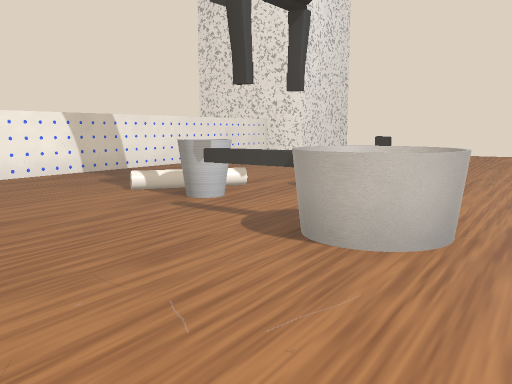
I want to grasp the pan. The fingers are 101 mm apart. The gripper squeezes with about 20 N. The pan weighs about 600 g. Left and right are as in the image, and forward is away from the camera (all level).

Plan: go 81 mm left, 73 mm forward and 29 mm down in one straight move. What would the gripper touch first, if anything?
Nothing
